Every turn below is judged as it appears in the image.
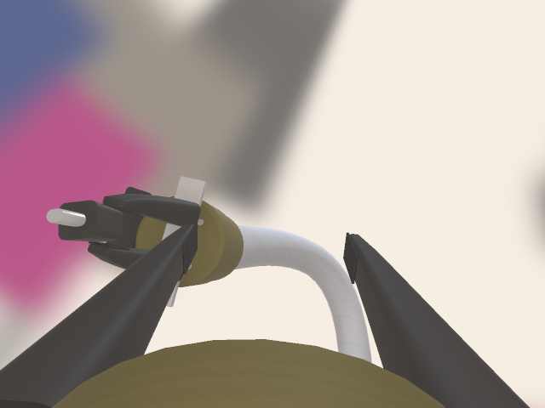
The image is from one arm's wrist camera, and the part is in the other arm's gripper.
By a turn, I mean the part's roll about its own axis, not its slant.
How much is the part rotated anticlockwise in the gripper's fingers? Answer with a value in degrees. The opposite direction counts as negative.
19
